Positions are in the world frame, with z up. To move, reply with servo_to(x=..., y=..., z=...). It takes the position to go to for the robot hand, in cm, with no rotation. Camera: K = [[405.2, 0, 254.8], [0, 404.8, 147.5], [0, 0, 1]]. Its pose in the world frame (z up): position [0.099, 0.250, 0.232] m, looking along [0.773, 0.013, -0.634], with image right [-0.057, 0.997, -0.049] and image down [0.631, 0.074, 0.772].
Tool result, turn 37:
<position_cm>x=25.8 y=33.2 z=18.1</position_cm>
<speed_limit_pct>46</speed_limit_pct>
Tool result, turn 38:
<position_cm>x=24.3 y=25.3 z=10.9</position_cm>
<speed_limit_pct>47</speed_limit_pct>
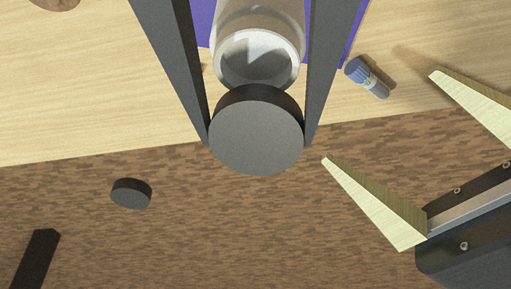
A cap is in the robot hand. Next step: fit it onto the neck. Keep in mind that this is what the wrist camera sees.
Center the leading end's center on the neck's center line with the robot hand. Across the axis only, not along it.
servo_to(x=21.7, y=25.0, z=10.9)
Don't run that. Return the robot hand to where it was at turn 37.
servo_to(x=25.8, y=33.2, z=18.1)
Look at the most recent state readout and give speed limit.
47%
